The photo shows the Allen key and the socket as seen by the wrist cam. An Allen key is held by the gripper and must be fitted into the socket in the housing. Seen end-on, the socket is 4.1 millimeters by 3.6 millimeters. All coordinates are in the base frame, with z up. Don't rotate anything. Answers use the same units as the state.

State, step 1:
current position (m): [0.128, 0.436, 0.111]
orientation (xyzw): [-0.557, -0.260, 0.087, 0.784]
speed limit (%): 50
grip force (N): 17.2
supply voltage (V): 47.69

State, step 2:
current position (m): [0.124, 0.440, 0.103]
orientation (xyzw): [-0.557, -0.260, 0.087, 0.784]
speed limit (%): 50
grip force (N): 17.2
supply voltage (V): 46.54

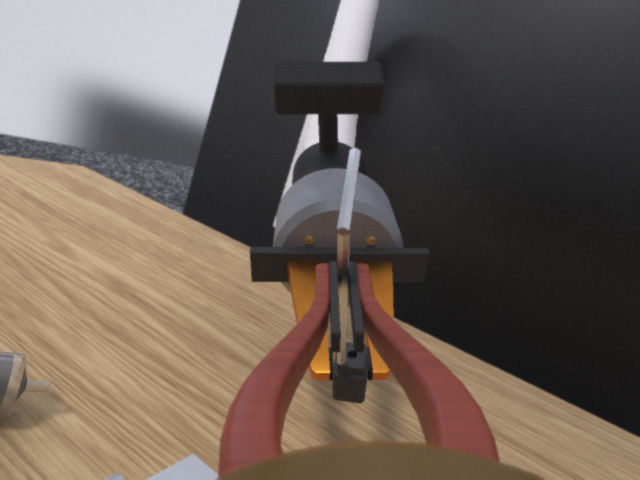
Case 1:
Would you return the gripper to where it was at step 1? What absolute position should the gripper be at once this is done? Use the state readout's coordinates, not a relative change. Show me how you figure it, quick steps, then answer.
Now at [0.124, 0.440, 0.103]
Move by [0.004, -0.004, 0.008]
x: 0.124 + 0.004 = 0.128
y: 0.440 - 0.004 = 0.436
z: 0.103 + 0.008 = 0.111
Answer: [0.128, 0.436, 0.111]
